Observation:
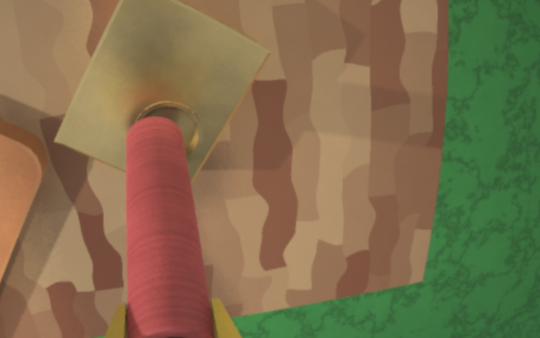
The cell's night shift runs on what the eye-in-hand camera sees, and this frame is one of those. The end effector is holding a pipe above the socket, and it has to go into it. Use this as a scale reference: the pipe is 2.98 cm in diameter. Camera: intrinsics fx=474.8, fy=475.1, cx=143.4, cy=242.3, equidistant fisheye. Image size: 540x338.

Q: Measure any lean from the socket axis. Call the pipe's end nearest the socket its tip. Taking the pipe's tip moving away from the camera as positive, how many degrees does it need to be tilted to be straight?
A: 13°
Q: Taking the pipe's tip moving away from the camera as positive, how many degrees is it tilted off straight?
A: -13°
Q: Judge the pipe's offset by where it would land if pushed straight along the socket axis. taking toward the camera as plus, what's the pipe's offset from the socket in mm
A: +1.2 mm
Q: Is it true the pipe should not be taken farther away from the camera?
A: No
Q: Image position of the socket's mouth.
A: (167, 135)
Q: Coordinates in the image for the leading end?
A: (154, 140)
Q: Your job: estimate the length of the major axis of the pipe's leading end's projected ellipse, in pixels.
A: 57 px
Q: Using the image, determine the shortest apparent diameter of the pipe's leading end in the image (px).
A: 47 px
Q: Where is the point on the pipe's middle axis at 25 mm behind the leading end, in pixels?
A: (157, 169)
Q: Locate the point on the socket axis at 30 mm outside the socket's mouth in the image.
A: (170, 157)
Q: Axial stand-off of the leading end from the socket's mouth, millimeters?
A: 8.7 mm
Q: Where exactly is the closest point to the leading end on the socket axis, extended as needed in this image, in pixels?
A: (168, 141)
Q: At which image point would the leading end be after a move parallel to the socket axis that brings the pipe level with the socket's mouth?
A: (154, 134)
